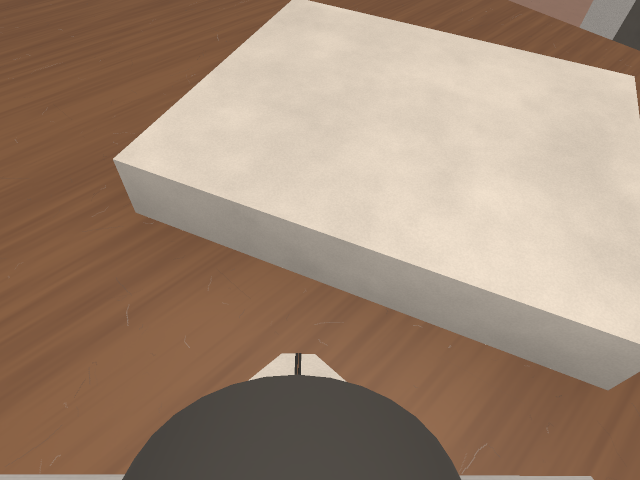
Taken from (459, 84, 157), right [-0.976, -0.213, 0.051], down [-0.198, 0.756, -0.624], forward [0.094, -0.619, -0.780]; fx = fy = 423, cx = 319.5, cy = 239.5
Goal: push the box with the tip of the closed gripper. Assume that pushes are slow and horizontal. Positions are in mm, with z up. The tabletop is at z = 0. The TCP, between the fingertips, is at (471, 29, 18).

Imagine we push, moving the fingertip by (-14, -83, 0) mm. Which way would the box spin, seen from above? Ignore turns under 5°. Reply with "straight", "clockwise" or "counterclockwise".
straight

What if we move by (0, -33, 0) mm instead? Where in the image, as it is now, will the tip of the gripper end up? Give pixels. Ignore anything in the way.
(318, 284)
